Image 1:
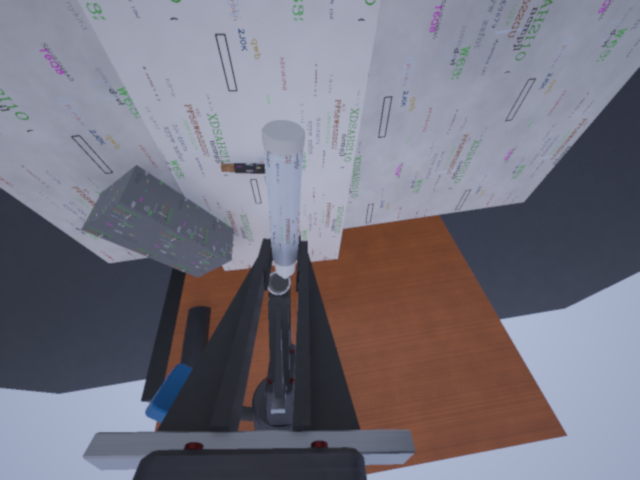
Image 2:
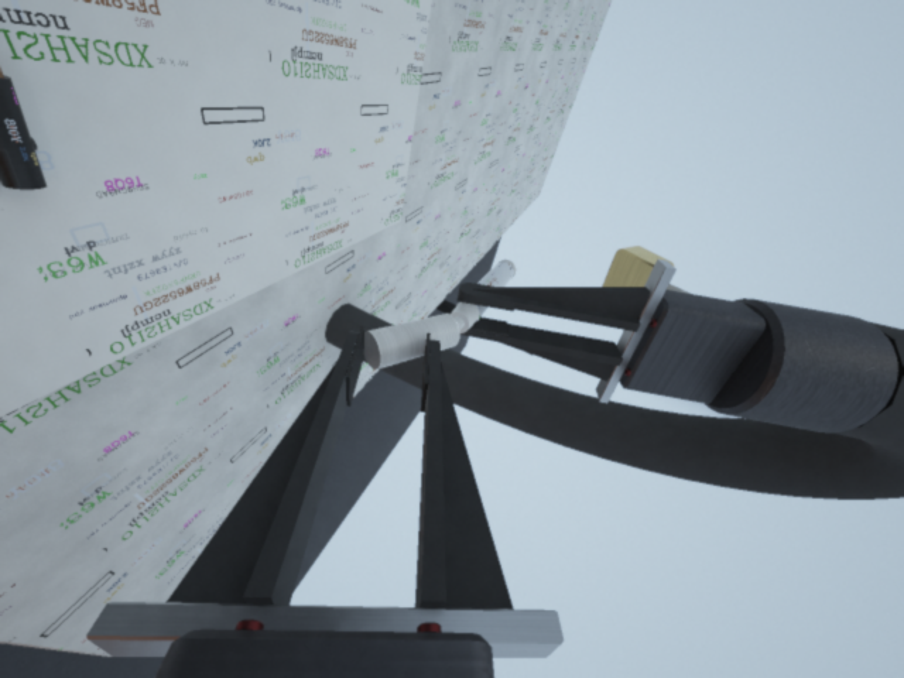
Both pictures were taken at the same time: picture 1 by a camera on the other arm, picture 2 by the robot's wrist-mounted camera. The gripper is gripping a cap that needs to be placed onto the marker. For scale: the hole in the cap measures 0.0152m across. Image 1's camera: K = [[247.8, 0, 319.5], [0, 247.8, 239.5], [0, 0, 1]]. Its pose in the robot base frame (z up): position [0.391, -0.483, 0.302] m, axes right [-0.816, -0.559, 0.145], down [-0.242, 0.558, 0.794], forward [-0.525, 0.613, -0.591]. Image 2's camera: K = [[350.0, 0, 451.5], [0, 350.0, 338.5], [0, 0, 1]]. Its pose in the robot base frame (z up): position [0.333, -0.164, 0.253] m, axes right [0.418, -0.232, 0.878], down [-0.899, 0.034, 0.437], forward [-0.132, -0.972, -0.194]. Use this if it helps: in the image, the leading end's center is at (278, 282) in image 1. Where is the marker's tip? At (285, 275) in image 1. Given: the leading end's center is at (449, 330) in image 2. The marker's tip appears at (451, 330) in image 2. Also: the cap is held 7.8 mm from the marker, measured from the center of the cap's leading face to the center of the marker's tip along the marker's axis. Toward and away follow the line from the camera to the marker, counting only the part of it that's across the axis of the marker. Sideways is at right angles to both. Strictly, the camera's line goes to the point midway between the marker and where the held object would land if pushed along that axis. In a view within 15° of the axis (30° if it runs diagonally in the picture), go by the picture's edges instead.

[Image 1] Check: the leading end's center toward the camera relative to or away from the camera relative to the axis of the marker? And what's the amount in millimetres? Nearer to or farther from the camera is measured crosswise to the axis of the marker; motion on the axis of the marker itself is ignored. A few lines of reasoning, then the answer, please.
Image 1: leading end at (278, 282), marker at (285, 275)
Image 2: leading end at (449, 330), marker at (451, 330)
Let g be the gap along the axis, d the offset away from image 1's camera, and s the offset to the right in image 1
s ≈ -5.0 mm
In image 1 it looks 4.8 mm out along the axis: 0.5 g - 0.87 d - 0.02 s = 4.8
In image 2 it looks 0.6 mm out along the axis: 0.59 g + 0.29 d + 0.75 s = 0.6
Solving: g = 7.8 mm, d = -0.9 mm
Answer: 0.9 mm toward
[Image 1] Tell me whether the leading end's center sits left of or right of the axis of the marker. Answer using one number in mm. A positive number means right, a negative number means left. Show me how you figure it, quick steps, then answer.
Leading end at (278, 282), marker at (285, 275)
Gap along the axis ≈ 7.8 mm
Pushed straight on, it lands at (278, 277)
Its miss has a component of 7.1 px left
Scale that way ≈ 1.43 px/mm
Offset = 7.1 / 1.43 = 5.0 mm
Answer: -5.0
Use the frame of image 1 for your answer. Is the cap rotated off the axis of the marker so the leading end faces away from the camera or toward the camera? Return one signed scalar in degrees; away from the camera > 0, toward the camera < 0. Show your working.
Leading end at (278, 282)
30 mm back along its center line: (279, 282)
If it were straight, that would be at (279, 300)
The difference has a component of 15.7 px away from the camera
At about 1.09 px/mm, that's 15.7 / 1.09 = 14.4 mm
Its rear end leans asin(14.4 / 30) = 29° that way, so its leading end points toward the camera
Answer: -29
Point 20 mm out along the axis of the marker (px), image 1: (285, 288)
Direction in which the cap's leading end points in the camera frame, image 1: [0.14, -0.16, -0.98]
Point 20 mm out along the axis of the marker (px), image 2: (435, 348)
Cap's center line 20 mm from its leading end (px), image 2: (416, 338)
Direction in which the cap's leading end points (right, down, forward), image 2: [0.77, -0.22, 0.59]
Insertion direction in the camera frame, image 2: [0.39, -0.46, 0.79]
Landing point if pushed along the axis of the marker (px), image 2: (455, 323)
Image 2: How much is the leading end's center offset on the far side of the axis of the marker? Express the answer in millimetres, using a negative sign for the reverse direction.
-5.0
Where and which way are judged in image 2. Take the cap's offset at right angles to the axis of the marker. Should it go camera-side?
No.
